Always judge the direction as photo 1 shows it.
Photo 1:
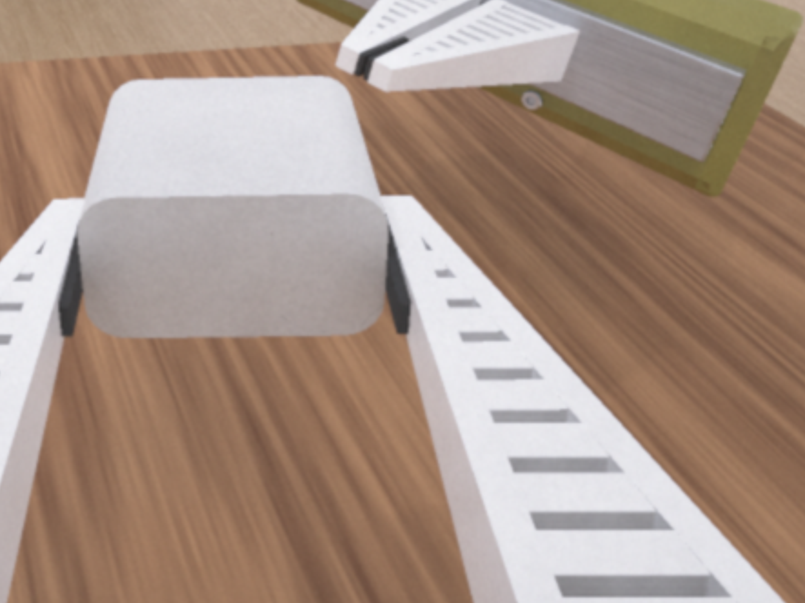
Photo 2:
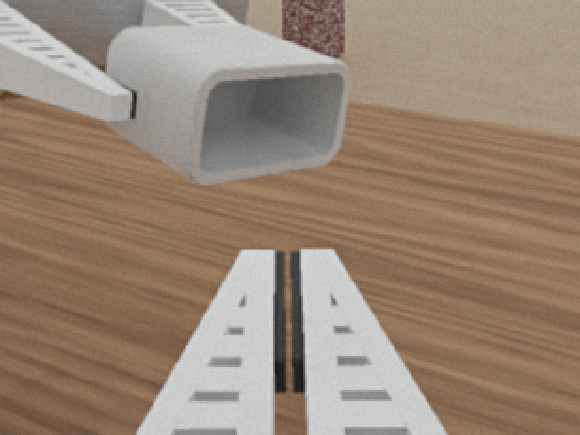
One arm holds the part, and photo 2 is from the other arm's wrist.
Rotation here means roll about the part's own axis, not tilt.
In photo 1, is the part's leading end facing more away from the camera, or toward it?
away

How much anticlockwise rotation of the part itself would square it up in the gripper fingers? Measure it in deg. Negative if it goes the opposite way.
-0.4
